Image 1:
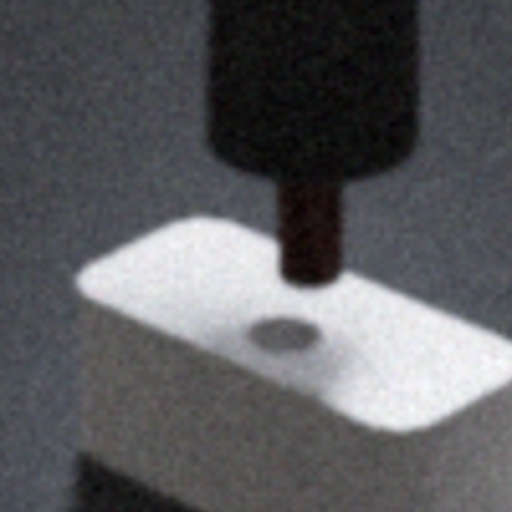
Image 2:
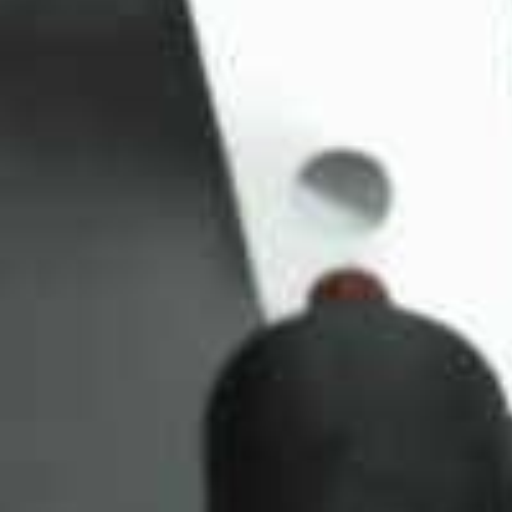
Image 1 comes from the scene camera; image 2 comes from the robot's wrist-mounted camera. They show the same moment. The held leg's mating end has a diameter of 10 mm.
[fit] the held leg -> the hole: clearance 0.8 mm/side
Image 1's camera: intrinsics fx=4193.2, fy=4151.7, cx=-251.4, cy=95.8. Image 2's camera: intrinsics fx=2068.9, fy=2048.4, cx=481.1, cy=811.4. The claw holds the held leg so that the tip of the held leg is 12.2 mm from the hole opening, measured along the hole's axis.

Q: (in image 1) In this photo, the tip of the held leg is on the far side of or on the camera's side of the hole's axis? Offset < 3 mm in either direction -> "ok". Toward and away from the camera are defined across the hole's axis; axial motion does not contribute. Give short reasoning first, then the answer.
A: Image 1: tip at (309, 276), hole at (283, 334)
Image 2: tip at (349, 302), hole at (343, 194)
Let g be the gap along the axis, d the offset away from image 1's camera, and s the offset to the right in image 1
s ≈ 3.7 mm
In image 1 it looks 8.5 mm out along the axis: 0.87 g + 0.49 d = 8.5
In image 2 it looks 11.0 mm out along the axis: 0.5 g - 0.63 d + 0.59 s = 11.0
Solving: g = 12.2 mm, d = -4.3 mm
=> camera's side

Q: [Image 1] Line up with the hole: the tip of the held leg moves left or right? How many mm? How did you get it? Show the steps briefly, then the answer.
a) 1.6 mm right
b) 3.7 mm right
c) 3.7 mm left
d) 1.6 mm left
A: Tip at (309, 276), hole at (283, 334)
Gap along the axis ≈ 12.2 mm
Pushed straight in, it lands at (308, 348)
Its miss has a component of 25.1 px right
Scale that way ≈ 6.86 px/mm
Offset = 25.1 / 6.86 = 3.7 mm
=> c

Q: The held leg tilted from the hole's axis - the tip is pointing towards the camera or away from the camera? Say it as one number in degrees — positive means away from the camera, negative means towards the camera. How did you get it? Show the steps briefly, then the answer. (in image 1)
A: If it were straight, the held leg would be seen about 61° from end-on
It's seen about 61° from end-on
Its back end leans 61 - 61 = 0°
=> 0
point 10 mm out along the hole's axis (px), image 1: (284, 275)
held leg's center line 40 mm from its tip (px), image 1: (312, 30)
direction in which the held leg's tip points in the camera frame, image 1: [0.05, 0.90, 0.44]
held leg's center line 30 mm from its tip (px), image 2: (362, 477)
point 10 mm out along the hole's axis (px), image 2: (347, 244)
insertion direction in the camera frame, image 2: [-0.09, -0.73, 0.68]
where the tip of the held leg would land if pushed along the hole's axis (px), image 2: (344, 240)

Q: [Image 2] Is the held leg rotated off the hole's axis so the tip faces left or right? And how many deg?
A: 0°

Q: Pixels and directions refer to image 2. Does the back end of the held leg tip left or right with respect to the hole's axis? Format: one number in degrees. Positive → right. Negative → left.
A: 0
